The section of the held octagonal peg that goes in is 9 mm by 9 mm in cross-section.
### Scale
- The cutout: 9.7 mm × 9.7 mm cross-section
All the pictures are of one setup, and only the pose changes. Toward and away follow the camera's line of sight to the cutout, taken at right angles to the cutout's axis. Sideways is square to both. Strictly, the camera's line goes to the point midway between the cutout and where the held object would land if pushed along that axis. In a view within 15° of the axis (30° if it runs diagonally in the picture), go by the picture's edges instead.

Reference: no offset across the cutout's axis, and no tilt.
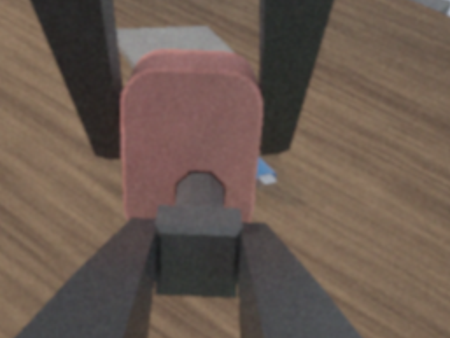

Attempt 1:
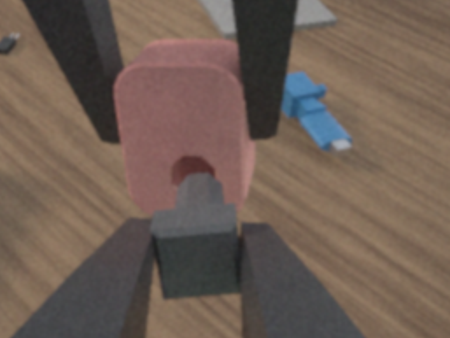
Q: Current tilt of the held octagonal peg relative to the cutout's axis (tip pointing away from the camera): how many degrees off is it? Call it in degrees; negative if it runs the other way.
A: +9
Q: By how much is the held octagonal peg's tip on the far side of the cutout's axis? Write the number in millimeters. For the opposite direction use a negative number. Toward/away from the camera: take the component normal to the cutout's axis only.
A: -2.3
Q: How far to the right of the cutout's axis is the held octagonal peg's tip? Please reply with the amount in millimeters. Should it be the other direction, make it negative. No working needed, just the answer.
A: +2.8
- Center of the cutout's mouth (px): (193, 176)
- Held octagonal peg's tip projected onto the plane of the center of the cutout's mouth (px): (209, 173)

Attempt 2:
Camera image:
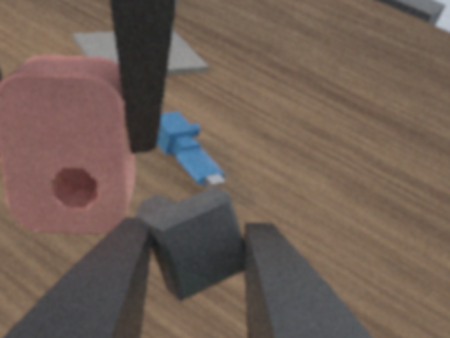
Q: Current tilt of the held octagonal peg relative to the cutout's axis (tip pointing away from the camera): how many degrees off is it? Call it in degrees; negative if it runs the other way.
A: +23
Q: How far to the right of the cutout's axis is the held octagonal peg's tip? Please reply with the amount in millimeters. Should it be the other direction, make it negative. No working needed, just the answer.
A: +17.9
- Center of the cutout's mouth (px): (74, 189)
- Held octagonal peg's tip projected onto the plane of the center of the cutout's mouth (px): (160, 195)

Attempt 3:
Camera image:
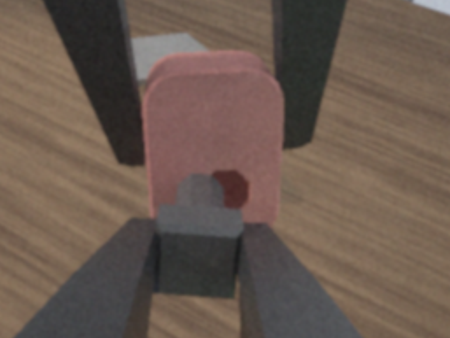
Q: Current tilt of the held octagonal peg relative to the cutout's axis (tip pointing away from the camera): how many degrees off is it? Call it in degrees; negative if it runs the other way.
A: 0
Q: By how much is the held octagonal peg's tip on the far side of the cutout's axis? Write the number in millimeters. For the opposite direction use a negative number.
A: -0.9
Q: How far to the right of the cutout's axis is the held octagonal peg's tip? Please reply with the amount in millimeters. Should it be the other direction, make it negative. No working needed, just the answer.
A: -5.2
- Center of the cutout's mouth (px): (225, 193)
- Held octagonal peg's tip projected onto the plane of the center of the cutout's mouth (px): (199, 193)

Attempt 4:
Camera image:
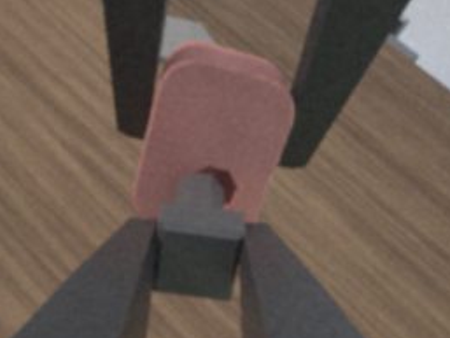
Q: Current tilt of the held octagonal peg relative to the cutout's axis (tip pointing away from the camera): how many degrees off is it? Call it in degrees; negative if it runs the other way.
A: 0
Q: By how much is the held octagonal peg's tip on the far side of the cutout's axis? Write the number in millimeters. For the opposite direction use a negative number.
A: -0.1
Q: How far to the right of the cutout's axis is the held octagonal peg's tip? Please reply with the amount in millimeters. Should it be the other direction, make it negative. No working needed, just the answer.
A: -2.4
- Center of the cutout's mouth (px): (211, 190)
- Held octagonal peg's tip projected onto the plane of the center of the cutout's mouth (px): (199, 189)

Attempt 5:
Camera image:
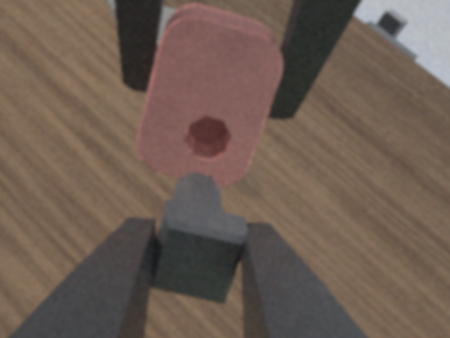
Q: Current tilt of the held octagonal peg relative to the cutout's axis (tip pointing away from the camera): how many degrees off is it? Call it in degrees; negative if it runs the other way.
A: 0
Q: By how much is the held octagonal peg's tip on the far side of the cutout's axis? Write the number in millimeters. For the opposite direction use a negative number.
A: +4.9
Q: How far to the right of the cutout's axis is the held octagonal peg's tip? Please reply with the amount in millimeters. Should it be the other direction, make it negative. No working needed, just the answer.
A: -2.1
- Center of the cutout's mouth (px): (208, 138)
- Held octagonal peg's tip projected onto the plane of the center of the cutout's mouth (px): (198, 158)

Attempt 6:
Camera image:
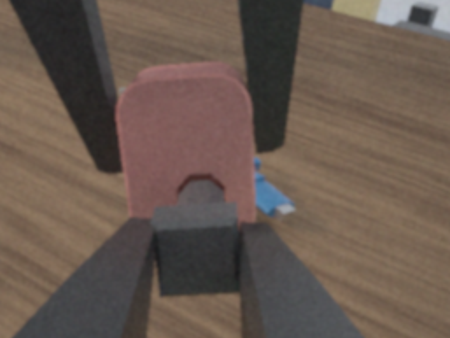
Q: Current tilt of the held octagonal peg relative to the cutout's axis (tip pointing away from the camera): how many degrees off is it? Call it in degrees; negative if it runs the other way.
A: 0
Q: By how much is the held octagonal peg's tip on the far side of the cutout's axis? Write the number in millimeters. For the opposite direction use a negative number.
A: -0.1
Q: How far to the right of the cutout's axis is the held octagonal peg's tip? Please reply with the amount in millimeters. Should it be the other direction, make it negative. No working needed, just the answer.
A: +0.1
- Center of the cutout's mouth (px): (201, 197)
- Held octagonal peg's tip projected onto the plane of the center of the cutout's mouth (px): (202, 196)
